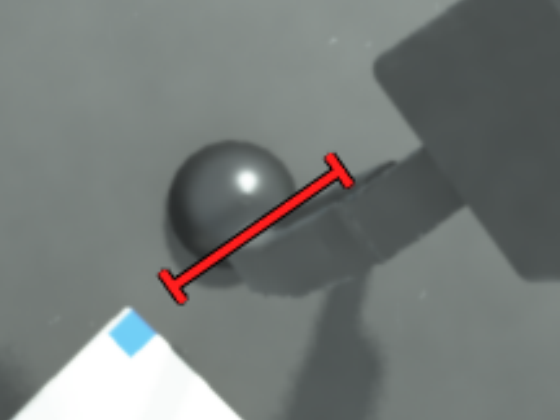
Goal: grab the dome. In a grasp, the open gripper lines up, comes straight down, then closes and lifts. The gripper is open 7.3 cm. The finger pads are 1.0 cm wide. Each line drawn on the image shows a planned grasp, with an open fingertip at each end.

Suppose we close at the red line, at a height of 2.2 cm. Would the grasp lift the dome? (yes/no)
no
